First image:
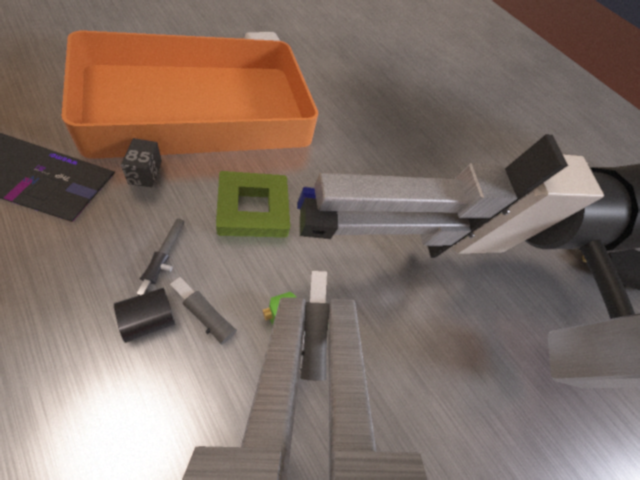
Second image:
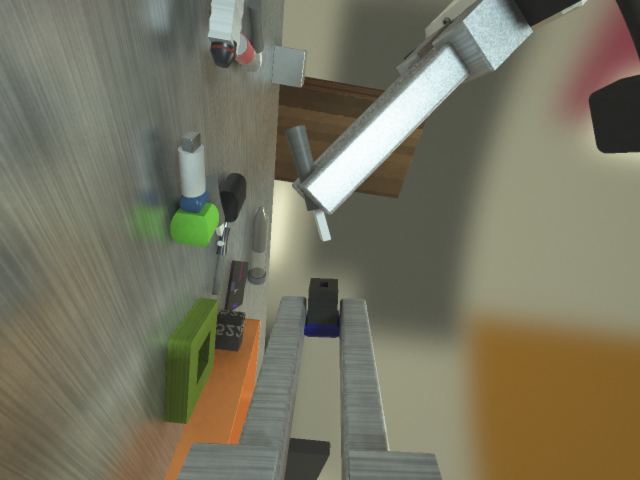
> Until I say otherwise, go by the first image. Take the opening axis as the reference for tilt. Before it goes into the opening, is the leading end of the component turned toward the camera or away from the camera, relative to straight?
toward
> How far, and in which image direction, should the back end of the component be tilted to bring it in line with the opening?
5° to the right
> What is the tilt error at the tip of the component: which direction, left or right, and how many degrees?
Right, 5°
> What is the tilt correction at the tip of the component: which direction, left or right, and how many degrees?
Left, 5°
